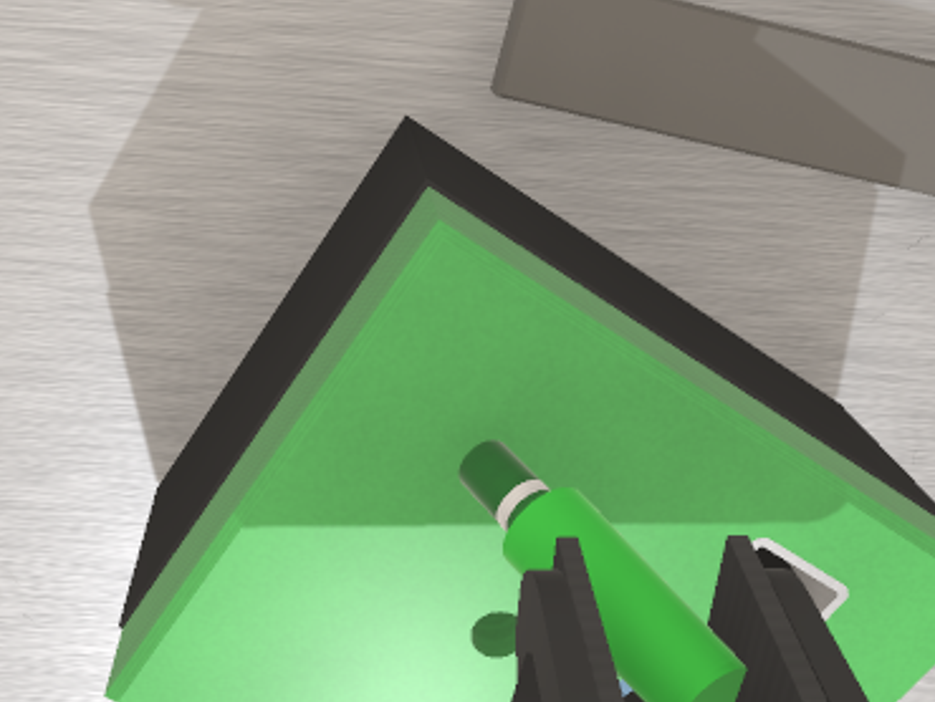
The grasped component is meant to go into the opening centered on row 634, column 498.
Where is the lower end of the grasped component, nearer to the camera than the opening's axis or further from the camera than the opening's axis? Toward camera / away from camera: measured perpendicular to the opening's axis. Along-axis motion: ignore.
Nearer
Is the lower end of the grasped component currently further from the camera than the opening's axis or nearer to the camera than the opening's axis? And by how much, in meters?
Nearer, 0.0249 m
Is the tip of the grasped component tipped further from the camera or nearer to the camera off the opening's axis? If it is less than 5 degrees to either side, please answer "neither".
Nearer
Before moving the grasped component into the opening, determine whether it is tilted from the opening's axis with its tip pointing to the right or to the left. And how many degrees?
Left, 24 degrees
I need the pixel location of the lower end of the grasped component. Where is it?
(481, 462)
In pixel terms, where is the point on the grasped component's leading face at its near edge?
(481, 441)
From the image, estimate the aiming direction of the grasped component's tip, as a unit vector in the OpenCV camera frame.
[-0.50, -0.56, 0.66]
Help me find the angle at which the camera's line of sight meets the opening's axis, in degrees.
36 degrees
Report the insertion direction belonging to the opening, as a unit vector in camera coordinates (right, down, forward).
[-0.01, -0.40, 0.91]
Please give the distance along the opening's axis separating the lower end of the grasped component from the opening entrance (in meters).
0.0029 m
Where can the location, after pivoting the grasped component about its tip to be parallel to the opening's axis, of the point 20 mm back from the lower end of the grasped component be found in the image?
(506, 560)
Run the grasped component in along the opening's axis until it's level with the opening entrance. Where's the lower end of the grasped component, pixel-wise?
(478, 449)
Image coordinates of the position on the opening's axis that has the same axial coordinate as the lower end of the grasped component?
(501, 649)
